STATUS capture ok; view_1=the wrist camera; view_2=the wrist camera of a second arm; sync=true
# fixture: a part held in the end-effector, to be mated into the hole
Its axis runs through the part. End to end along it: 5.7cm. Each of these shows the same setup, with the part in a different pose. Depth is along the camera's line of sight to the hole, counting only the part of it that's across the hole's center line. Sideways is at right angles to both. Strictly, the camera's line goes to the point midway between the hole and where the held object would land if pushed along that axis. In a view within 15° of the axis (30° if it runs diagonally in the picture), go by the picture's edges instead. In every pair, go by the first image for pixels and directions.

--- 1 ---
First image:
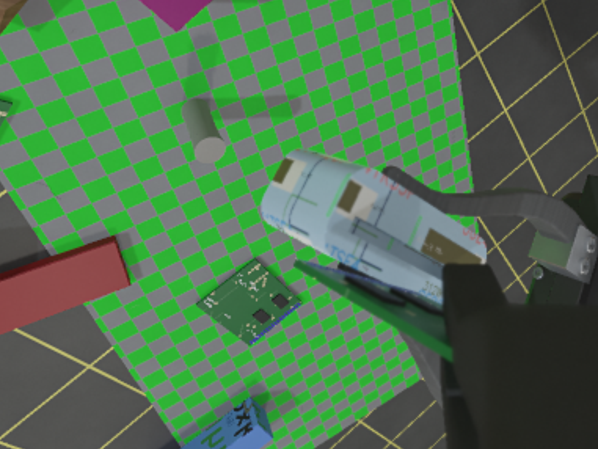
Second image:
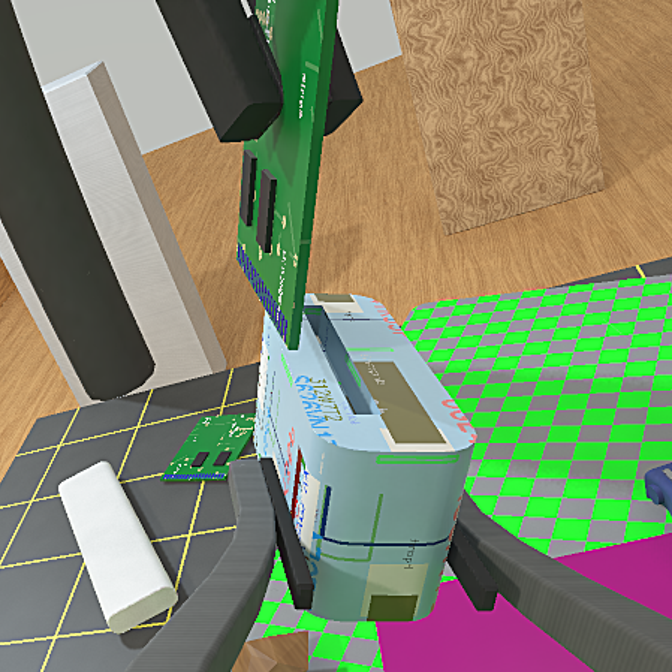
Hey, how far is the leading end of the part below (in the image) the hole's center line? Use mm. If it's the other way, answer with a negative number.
10

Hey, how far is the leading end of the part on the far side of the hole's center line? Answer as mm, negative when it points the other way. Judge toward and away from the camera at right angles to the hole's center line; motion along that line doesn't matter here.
-15

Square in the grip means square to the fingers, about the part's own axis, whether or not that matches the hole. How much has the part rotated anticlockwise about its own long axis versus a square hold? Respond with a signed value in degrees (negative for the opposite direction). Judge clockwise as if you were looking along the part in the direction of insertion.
-25.5

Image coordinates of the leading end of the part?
[361, 280]

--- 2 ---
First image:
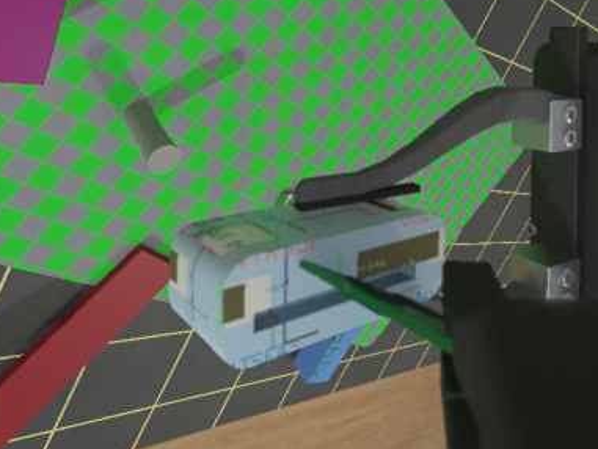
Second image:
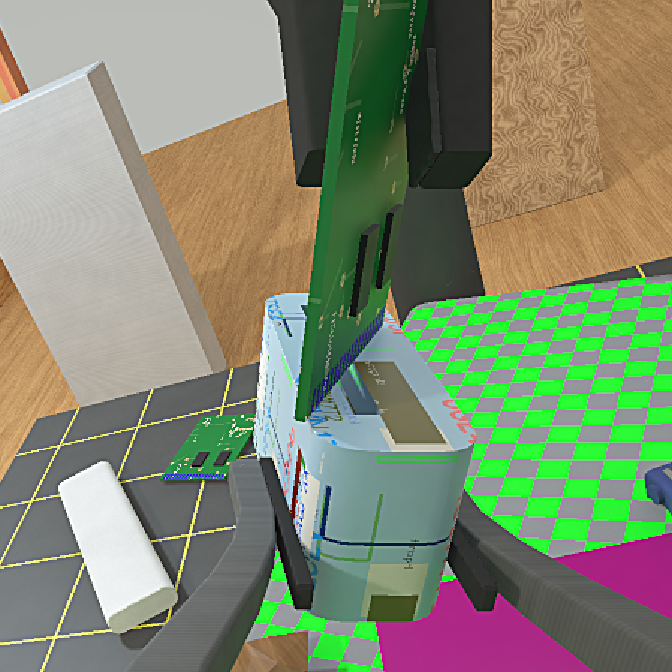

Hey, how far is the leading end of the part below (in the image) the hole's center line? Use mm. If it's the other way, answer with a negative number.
-4

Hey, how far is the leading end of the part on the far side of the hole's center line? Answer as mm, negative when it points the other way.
5

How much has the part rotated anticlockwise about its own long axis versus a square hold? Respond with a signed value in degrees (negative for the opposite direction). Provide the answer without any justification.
-28.6

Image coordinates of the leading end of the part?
[366, 286]

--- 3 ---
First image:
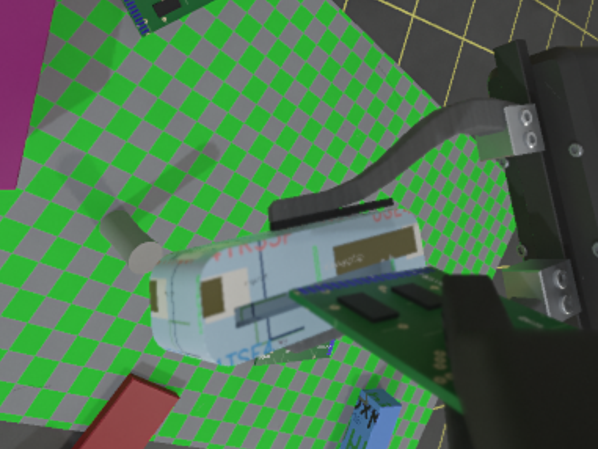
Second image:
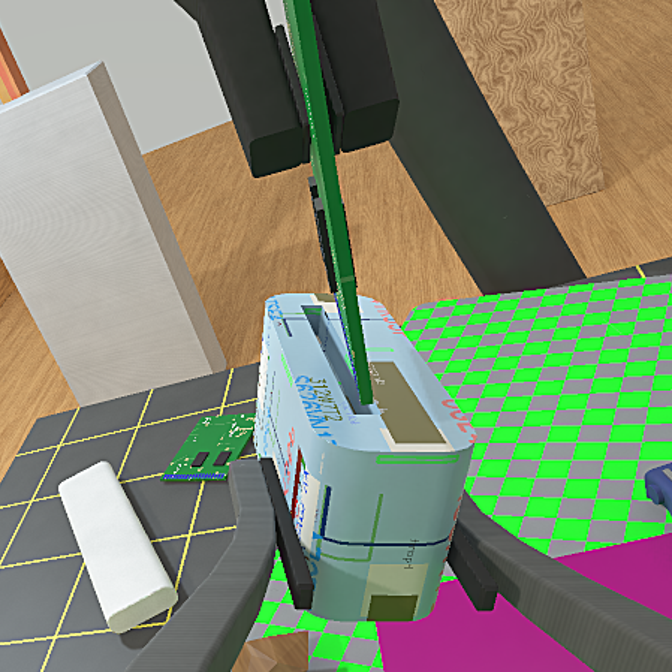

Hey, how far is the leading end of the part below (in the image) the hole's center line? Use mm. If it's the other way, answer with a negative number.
-2

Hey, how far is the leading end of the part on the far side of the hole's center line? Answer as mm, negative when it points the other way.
8

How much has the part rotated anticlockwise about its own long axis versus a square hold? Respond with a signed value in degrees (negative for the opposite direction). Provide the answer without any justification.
-6.8

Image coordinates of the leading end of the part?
[366, 279]

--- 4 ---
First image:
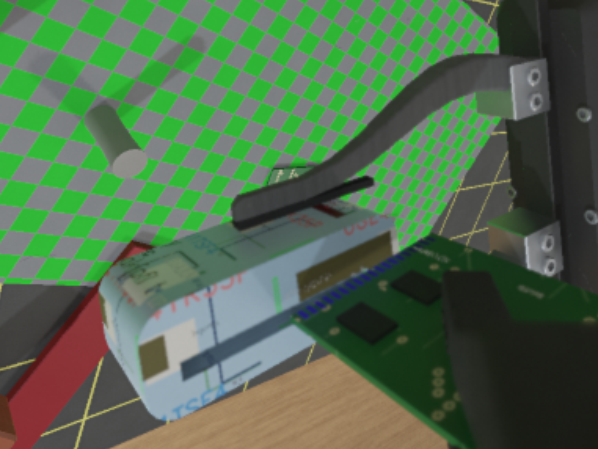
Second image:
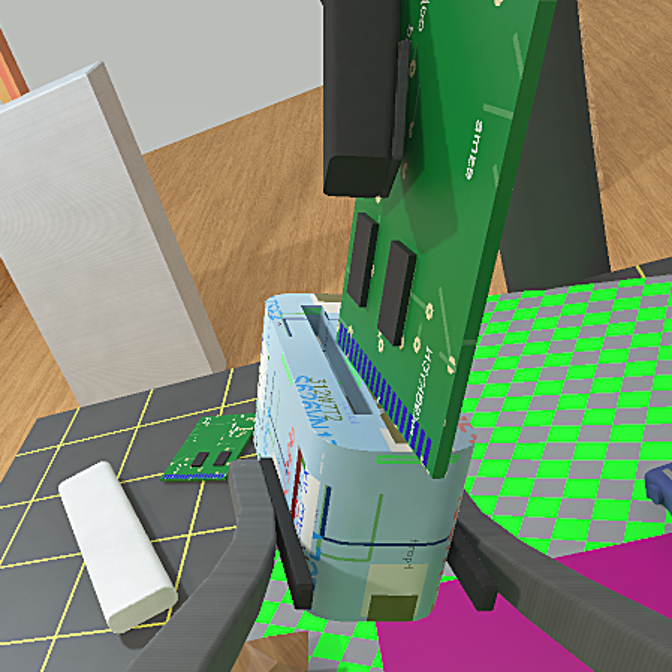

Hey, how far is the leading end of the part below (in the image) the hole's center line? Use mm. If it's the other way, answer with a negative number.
-16

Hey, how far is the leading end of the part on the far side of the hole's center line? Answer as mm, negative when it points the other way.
12

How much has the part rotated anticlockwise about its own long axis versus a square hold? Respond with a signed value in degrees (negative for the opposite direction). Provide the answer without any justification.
13.4

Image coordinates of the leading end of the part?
[368, 272]

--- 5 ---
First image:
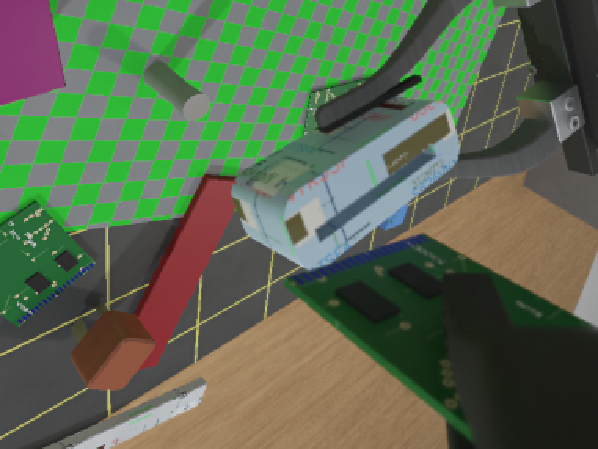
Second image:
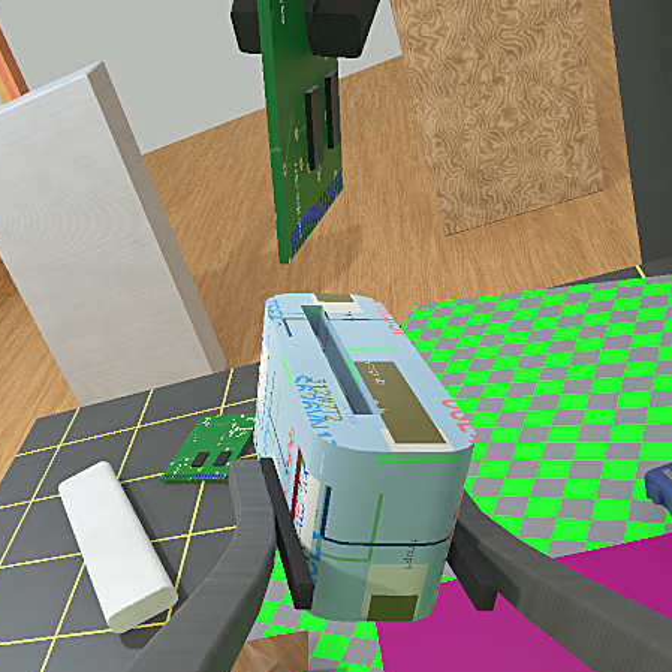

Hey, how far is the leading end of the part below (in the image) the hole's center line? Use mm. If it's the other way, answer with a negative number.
16

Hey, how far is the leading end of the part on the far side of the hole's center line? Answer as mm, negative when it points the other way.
-12

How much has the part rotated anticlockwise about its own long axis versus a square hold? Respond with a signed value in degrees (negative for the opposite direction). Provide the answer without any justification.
0.4

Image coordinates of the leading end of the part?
[360, 255]

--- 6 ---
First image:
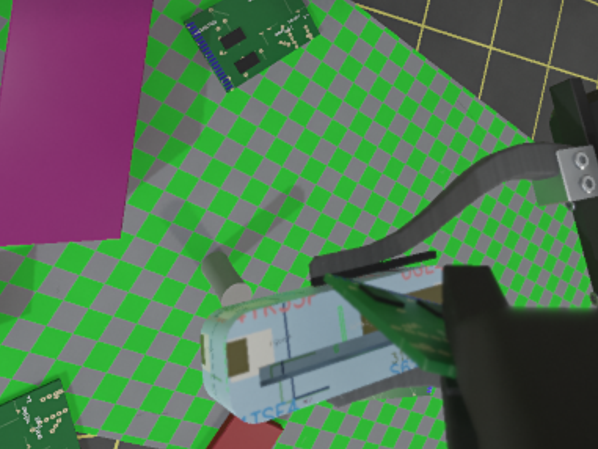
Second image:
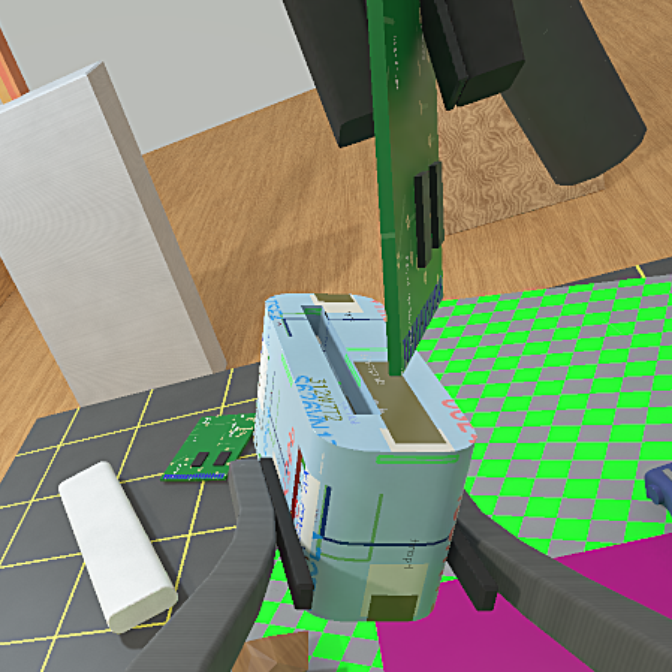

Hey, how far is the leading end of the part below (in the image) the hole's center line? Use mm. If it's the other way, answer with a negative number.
-12

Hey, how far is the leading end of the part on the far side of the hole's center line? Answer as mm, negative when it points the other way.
8

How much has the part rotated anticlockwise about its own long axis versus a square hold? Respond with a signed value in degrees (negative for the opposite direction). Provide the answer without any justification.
-20.6

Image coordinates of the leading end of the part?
[404, 297]
